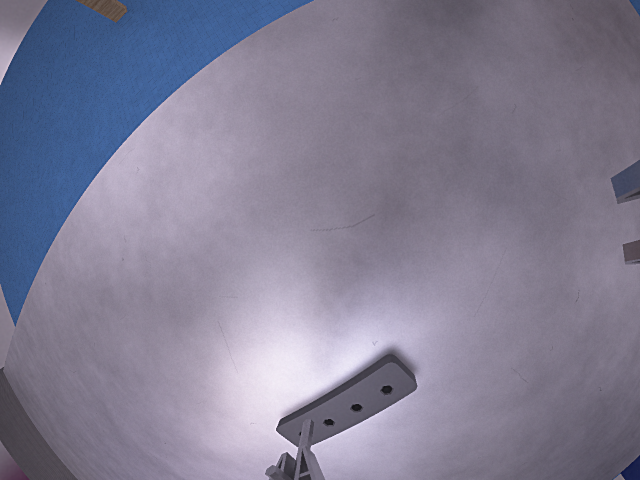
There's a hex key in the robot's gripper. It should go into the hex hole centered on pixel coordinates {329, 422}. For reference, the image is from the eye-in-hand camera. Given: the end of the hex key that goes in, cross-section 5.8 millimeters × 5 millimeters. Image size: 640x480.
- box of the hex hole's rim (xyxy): [324, 419, 334, 426]
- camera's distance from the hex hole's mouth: 17.5 cm
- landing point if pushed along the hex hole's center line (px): (314, 402)
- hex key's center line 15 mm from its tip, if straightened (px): (302, 442)
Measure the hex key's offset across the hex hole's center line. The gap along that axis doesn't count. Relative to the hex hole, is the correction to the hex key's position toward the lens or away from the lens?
Away from the lens
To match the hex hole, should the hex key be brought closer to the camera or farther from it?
Farther
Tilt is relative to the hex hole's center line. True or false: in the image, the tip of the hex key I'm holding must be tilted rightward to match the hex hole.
True
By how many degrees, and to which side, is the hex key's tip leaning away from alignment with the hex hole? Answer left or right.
4.2 degrees, left
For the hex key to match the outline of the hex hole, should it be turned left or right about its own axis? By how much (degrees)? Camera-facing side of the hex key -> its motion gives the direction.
Unclear from this view: probably between 41.0° left and 2.0° left. A closer look or another angle would help.
